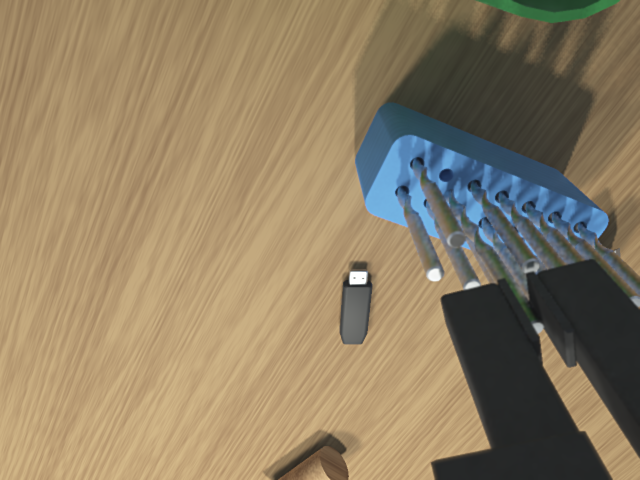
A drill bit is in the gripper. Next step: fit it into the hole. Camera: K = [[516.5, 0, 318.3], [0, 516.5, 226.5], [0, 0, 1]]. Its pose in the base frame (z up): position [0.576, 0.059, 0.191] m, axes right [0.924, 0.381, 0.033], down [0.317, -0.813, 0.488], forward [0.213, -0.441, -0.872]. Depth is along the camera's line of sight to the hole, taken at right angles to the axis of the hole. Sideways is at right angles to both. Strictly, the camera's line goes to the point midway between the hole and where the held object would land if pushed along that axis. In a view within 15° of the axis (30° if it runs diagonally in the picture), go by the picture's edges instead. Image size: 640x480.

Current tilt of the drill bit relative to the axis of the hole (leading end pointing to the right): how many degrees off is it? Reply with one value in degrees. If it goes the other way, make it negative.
-1
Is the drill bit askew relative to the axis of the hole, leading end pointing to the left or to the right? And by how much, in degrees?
Left, 1°
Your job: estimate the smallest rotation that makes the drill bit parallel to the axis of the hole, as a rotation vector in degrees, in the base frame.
[-2, -5, 0]
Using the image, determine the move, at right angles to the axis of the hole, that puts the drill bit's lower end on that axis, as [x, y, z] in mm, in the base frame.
[-3.9, 5.4, 0.0]
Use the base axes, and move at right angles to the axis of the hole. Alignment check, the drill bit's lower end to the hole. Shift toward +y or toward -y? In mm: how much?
+y, 5 mm
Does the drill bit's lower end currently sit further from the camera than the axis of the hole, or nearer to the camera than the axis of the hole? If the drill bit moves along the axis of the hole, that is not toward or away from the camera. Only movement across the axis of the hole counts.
Further
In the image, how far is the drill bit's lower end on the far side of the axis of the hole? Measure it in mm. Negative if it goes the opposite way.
+6
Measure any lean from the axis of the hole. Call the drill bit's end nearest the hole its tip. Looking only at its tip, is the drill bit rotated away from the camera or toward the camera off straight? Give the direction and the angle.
Toward the camera, 5°
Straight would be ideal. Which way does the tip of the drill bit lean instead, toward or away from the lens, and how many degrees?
Toward the lens, 5°
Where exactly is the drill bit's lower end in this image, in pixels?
[448, 193]
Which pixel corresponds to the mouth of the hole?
[446, 175]
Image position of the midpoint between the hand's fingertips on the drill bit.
[517, 291]
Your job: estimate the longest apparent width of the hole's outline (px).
15 px
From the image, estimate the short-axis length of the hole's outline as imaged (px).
13 px
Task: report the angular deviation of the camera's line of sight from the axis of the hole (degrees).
28°
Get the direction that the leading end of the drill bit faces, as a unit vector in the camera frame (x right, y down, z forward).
[-0.10, -0.54, 0.84]
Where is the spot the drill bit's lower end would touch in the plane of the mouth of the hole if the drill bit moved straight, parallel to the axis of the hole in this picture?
[448, 193]
